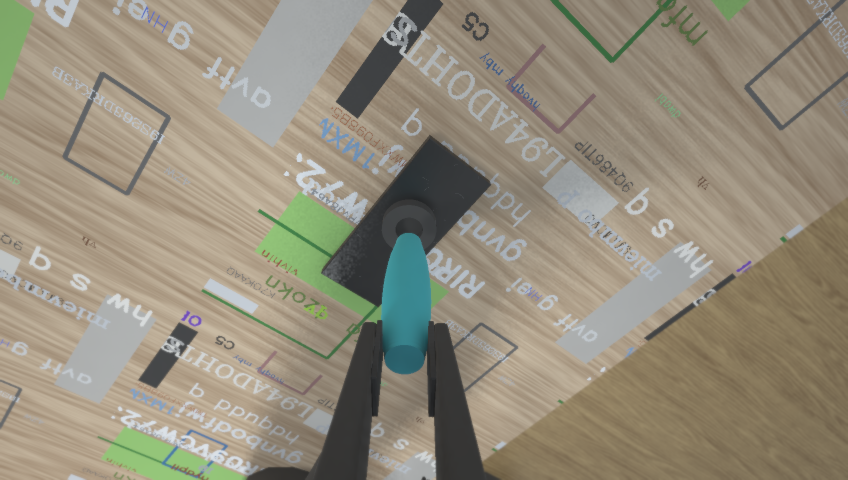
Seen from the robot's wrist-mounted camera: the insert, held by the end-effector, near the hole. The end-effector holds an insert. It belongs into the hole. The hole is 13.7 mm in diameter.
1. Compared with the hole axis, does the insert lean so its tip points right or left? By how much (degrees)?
Right, 0.1°

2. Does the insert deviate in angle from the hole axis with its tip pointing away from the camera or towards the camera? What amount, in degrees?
Towards, 0.1°

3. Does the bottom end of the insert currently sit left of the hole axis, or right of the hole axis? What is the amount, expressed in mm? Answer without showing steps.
0.0 mm

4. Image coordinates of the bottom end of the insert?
[408, 243]

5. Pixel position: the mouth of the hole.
[409, 229]

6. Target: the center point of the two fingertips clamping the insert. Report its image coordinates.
[405, 338]

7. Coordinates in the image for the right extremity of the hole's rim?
[422, 230]

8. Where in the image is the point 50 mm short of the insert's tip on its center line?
[406, 310]

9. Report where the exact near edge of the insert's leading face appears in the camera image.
[409, 232]

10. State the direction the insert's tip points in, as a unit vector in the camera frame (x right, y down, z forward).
[-0.01, -0.50, 0.87]

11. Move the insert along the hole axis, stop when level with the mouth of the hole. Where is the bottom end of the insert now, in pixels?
[409, 228]

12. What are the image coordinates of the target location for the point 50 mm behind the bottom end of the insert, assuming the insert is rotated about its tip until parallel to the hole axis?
[406, 310]
